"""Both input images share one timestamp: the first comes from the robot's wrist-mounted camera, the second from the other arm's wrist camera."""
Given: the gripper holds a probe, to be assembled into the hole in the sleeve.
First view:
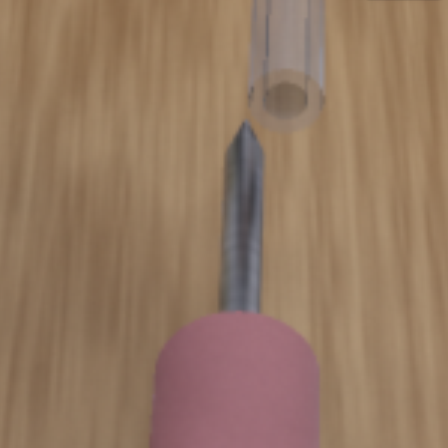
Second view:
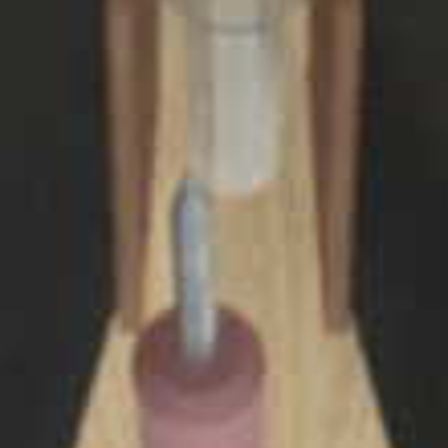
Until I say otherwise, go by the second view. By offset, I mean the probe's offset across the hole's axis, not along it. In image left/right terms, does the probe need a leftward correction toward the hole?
No
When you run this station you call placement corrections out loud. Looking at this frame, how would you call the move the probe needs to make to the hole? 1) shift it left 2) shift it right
2
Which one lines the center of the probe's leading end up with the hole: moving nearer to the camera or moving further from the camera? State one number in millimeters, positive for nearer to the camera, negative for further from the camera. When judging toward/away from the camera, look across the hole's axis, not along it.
+0.3
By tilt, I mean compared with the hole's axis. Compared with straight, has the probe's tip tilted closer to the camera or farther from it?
Farther from the camera.
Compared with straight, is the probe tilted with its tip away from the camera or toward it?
It's tilted with its tip away from the camera.
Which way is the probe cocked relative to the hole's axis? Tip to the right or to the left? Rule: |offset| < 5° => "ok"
ok
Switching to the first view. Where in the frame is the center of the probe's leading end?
(245, 122)
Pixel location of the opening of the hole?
(285, 101)
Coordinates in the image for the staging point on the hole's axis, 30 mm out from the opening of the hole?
(279, 351)
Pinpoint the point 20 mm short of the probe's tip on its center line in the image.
(240, 274)
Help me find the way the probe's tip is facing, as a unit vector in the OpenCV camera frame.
[0.07, -0.77, 0.64]
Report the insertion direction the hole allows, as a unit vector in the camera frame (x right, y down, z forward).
[0.07, -0.80, 0.59]
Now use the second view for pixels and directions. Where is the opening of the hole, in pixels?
(234, 156)
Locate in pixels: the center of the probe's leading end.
(189, 172)
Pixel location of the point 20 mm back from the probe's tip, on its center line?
(195, 299)
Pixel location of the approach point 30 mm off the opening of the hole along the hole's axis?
(233, 324)
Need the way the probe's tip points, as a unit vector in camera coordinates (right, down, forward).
[0.01, -0.62, -0.78]
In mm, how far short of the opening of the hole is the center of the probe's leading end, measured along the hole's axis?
2.7 mm
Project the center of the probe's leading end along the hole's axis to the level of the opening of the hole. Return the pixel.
(188, 154)
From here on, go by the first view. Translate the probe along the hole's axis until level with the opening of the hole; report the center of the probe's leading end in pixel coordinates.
(246, 102)
